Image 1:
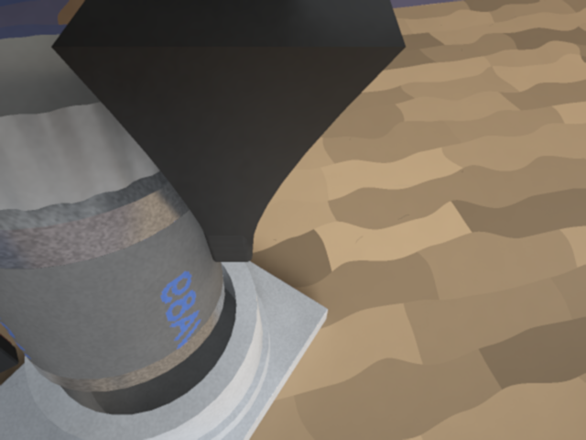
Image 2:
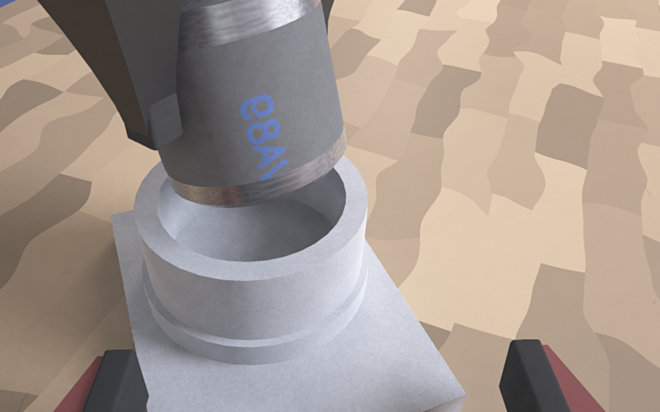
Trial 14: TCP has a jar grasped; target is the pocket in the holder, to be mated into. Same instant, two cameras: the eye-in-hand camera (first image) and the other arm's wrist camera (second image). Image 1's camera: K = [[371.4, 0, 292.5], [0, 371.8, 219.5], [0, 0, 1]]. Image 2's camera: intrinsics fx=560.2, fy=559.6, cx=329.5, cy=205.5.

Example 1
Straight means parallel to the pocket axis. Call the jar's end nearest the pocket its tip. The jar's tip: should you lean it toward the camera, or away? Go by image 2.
away
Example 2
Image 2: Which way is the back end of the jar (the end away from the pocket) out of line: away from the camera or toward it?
Away from the camera
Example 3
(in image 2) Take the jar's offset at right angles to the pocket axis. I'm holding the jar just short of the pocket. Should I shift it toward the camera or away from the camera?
I should shift it away from the camera.
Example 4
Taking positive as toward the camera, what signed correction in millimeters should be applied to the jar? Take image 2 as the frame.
-0.9 mm
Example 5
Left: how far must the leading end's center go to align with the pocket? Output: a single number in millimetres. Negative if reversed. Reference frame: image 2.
+2.4
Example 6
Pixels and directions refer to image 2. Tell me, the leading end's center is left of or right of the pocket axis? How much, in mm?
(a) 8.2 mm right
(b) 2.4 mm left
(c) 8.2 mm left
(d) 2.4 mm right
d
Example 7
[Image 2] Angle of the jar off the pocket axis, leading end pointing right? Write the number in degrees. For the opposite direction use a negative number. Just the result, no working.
+11
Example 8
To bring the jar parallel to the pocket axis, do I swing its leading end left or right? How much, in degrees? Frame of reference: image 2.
Left, 11°
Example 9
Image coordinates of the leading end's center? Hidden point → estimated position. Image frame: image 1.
x=133, y=307
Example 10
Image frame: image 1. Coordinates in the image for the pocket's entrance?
x=145, y=314
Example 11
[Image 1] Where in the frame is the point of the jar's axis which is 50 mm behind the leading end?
x=57, y=106
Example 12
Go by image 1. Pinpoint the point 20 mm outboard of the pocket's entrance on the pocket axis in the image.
x=117, y=279
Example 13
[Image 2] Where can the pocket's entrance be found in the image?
x=253, y=193
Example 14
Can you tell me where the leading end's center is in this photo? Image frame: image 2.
x=260, y=163
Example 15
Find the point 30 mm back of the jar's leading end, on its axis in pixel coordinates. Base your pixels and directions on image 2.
x=227, y=44
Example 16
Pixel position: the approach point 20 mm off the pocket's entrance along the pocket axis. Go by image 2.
x=248, y=129
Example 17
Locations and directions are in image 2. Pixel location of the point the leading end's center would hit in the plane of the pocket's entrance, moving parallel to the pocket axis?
x=262, y=195
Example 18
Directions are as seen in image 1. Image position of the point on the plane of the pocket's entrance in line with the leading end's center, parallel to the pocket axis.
x=147, y=322
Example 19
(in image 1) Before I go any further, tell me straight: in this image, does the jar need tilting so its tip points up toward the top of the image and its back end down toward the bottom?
Yes
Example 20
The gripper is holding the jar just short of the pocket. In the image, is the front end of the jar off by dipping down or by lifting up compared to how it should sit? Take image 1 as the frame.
down
